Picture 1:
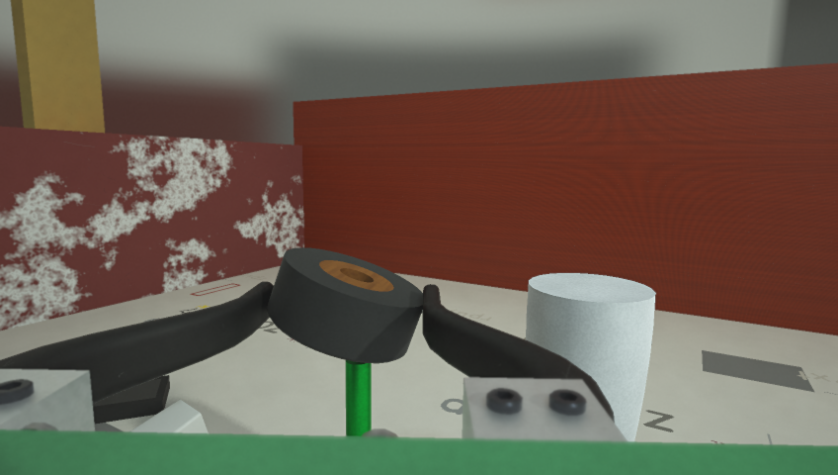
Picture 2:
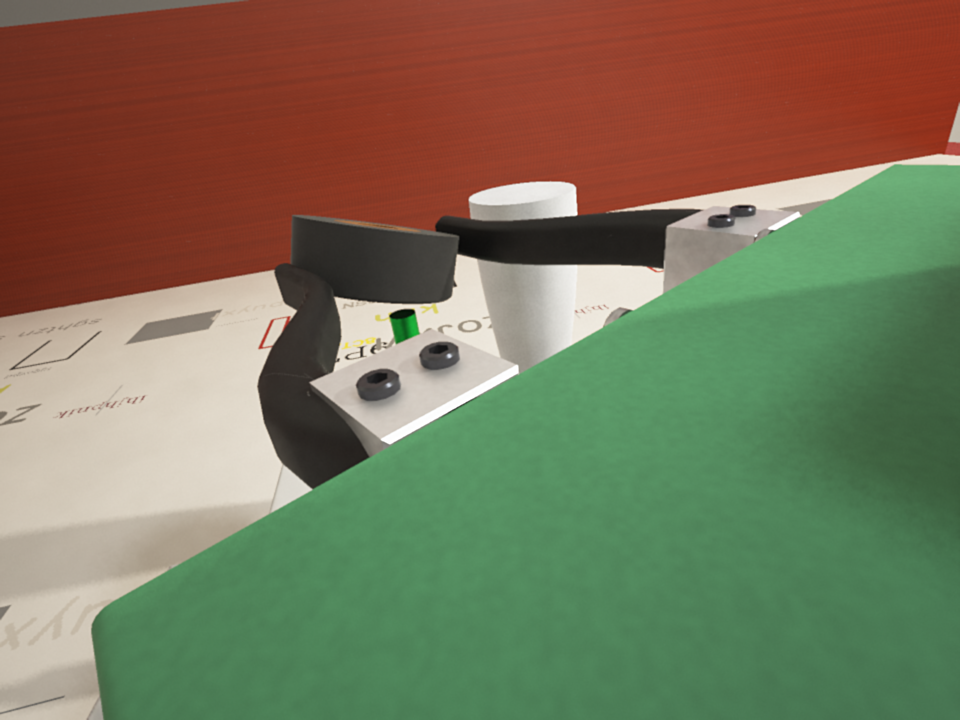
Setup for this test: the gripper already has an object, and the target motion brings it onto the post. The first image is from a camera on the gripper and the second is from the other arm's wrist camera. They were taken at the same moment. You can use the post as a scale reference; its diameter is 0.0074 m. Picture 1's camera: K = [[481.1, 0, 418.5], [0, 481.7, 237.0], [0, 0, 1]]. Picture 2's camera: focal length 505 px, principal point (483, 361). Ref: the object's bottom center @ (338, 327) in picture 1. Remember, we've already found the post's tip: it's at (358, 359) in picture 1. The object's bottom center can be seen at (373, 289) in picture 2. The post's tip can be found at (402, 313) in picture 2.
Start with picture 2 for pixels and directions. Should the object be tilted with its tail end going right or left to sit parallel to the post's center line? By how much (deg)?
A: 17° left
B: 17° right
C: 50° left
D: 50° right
A

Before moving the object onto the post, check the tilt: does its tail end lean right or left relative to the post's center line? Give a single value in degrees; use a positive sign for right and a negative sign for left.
17

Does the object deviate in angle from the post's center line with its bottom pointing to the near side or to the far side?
near side

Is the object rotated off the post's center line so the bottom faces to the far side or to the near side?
near side

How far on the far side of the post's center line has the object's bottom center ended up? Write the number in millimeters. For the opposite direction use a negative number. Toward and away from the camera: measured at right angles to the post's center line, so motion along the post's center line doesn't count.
-1

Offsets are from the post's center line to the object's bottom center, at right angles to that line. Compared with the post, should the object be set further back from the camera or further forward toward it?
Further back
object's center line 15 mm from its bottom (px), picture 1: (355, 278)
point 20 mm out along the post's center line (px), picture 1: (357, 290)
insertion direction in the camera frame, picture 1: [-0.01, 0.99, 0.15]
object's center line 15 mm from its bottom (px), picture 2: (378, 230)
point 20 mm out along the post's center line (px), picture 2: (386, 241)
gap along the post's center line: 9 mm
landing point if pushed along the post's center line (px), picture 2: (381, 319)
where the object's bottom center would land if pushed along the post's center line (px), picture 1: (339, 356)

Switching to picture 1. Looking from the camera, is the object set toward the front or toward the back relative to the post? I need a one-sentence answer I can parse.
It is set toward the back.

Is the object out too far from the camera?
Yes
